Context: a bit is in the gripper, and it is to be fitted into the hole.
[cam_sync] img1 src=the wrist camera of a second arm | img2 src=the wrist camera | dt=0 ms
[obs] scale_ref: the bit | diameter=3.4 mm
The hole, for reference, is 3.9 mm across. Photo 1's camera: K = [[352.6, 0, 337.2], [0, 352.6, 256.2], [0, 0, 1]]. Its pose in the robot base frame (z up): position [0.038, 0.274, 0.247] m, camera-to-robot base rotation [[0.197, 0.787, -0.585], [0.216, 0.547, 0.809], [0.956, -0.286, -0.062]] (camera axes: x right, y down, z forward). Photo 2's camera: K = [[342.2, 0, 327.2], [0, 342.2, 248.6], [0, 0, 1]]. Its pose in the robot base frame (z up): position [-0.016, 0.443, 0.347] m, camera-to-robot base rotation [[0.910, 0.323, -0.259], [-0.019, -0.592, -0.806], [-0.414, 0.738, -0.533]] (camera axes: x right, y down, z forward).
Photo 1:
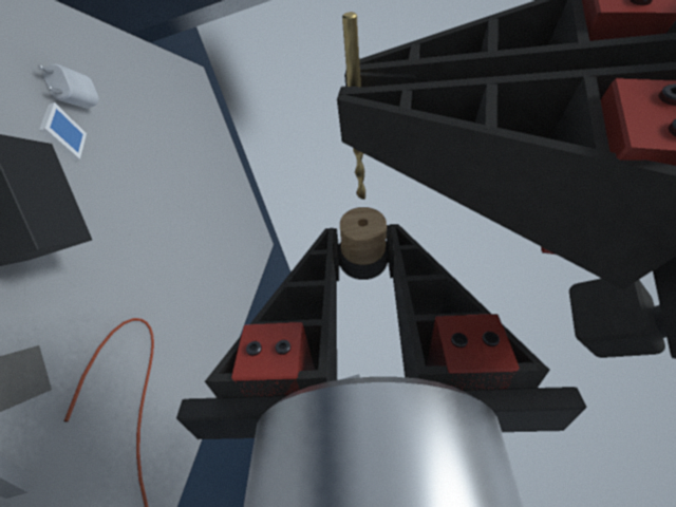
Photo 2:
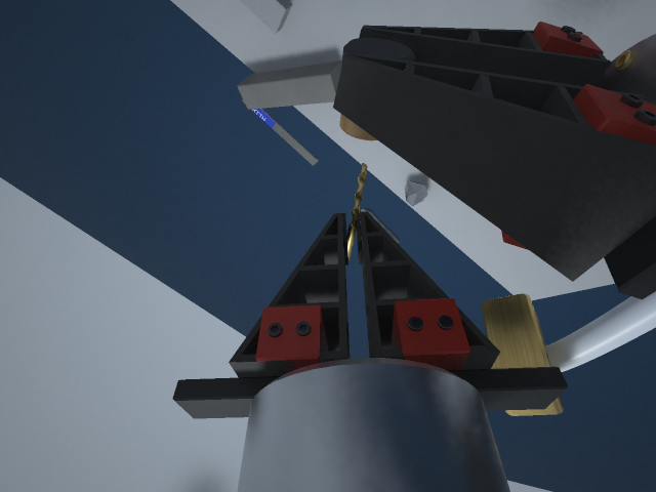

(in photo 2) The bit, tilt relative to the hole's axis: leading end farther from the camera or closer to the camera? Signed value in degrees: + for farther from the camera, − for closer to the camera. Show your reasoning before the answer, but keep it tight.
Leading end at (364, 165)
30 mm back along its center line: (353, 224)
If it were straight, that would be at (352, 226)
The difference has a component of 1.9 px farther from the camera
At about 1.55 px/mm, that's 1.9 / 1.55 = 1.2 mm
Its rear end leans asin(1.2 / 30) = 2° that way, so its leading end points closer to the camera
Final answer: -2
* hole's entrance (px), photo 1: (362, 222)
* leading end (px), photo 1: (361, 197)
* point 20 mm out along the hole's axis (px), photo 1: (362, 179)
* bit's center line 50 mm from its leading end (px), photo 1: (350, 31)
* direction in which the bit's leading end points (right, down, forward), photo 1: [0.10, 0.62, 0.78]
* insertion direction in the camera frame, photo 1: [0.06, 0.62, 0.78]
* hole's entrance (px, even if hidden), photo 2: (365, 127)
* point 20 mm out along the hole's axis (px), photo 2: (356, 178)
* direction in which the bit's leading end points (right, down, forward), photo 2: [0.08, -0.66, -0.74]
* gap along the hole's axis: 14.1 mm
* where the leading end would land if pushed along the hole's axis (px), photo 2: (371, 128)
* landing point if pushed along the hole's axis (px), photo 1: (361, 226)
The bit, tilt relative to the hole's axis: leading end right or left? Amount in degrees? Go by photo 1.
right, 2°
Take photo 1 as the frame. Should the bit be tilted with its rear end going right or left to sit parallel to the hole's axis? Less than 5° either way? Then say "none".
none
